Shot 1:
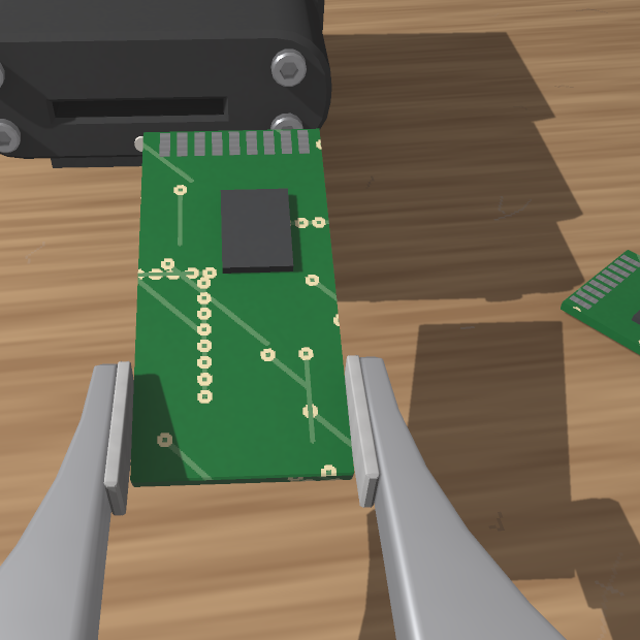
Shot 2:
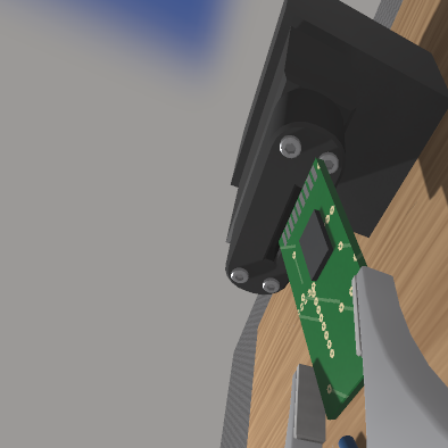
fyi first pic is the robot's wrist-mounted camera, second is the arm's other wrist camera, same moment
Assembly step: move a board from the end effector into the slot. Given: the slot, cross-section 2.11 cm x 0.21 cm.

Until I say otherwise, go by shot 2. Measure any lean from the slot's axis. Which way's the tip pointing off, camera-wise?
Toward the camera.
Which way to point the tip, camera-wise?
Away from the camera.
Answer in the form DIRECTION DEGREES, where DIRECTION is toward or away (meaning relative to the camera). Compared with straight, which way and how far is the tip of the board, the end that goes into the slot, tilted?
toward 4
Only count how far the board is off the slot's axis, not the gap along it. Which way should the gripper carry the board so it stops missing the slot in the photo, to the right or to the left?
It should carry it to the left.
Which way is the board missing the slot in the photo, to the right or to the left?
It's missing it to the right.
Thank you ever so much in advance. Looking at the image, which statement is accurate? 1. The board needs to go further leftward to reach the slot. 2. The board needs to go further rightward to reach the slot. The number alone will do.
1
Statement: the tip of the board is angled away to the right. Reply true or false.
false
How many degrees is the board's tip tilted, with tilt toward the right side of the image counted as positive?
-14°
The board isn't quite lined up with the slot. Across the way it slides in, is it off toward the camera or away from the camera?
toward
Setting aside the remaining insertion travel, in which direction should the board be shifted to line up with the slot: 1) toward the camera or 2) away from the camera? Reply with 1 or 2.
2
